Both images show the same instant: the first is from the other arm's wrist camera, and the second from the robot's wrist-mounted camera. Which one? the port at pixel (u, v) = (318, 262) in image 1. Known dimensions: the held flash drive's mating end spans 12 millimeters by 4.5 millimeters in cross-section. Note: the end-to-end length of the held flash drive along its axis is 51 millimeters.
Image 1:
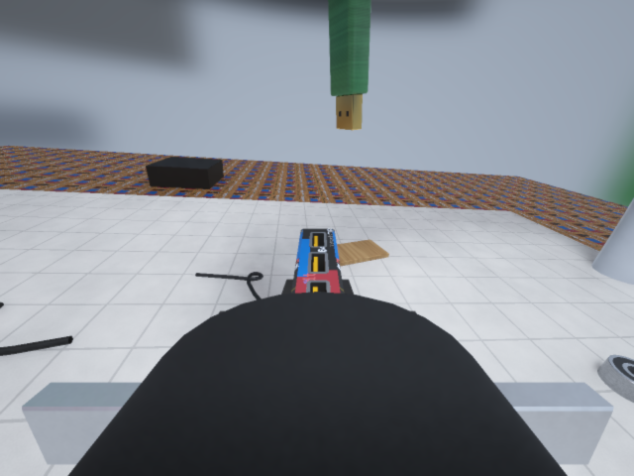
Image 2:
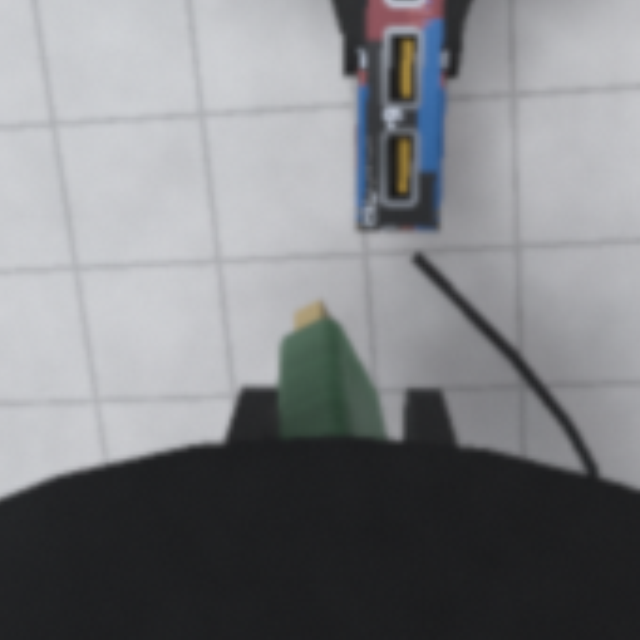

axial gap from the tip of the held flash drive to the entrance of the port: 41.5 mm
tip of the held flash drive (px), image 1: (348, 129)
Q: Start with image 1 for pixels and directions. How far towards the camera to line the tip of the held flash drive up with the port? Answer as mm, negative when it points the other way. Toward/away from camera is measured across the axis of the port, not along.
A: 35.2
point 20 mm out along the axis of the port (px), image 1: (318, 207)
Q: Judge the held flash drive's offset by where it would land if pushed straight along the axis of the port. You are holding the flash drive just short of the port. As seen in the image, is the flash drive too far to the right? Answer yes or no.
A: Yes
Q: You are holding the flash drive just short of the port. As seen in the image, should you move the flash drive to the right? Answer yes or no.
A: No
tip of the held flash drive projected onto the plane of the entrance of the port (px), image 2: (331, 252)
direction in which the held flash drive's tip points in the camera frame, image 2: [-0.05, -0.24, 0.97]
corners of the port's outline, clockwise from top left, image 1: (311, 253), (324, 253), (325, 272), (310, 272)
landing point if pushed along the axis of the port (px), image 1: (343, 224)
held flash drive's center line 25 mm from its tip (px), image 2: (333, 416)
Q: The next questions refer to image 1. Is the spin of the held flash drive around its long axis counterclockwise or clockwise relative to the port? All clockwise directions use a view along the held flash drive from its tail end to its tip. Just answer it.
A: counterclockwise
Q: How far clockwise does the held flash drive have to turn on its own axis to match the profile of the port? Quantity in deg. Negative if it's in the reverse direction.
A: 27.4
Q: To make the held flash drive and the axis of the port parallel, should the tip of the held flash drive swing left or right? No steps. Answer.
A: left
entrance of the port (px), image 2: (402, 68)
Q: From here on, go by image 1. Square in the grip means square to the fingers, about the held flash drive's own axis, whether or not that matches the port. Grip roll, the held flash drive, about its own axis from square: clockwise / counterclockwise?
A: counterclockwise
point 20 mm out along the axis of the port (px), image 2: (409, 83)
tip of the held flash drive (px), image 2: (326, 339)
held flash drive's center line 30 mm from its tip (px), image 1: (348, 35)
